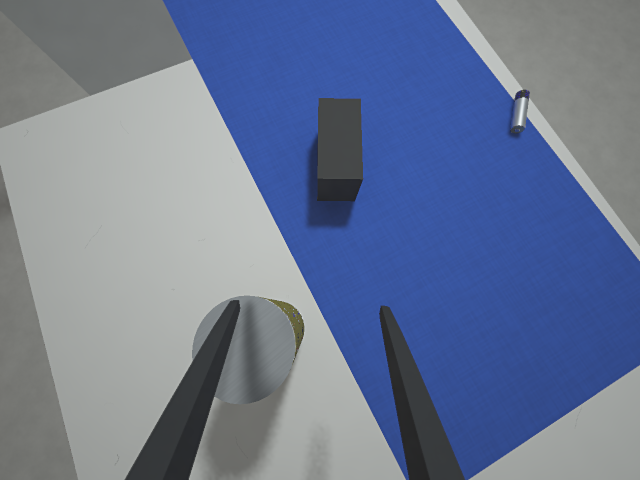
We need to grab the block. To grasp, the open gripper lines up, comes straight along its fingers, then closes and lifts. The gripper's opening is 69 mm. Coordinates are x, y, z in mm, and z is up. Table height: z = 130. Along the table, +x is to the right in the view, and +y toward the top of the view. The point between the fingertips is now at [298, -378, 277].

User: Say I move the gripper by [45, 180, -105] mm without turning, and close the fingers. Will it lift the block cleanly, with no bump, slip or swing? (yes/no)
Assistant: no
